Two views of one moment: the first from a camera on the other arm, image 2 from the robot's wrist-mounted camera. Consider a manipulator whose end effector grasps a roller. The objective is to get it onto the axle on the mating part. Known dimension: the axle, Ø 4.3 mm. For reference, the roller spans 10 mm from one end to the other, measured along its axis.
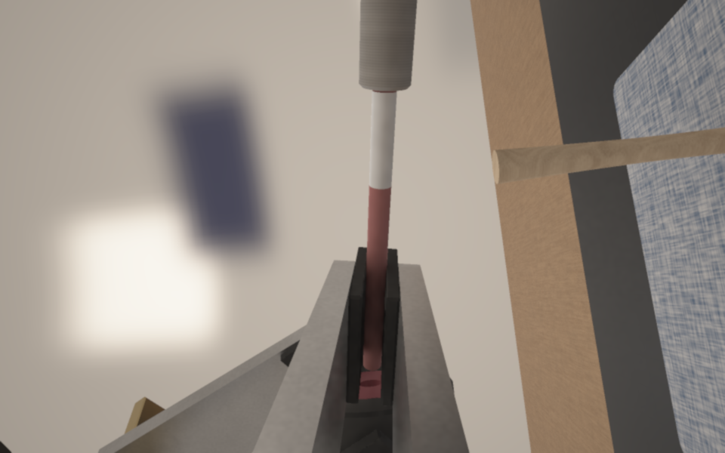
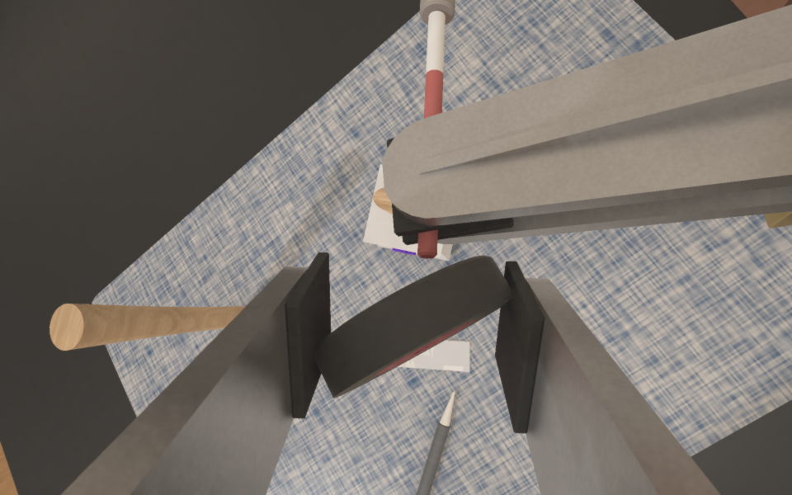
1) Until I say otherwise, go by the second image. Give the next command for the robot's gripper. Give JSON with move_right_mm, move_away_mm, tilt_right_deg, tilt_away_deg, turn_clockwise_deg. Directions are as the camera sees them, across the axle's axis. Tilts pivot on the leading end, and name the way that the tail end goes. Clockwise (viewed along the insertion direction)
{"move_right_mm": 4.6, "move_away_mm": -1.0, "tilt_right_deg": -32, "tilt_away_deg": 0, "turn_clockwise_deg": 0}
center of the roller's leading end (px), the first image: (370, 383)
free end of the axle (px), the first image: (372, 365)
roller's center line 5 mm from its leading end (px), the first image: (372, 402)
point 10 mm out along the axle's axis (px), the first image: (370, 395)
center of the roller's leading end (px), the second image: (403, 305)
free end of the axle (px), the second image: (427, 256)
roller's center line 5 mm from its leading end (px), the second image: (414, 326)
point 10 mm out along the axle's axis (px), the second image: (425, 302)
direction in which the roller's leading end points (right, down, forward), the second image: [-0.47, -0.84, 0.25]
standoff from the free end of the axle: 11 mm
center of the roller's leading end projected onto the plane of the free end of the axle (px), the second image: (406, 257)
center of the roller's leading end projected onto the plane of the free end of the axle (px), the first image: (371, 351)
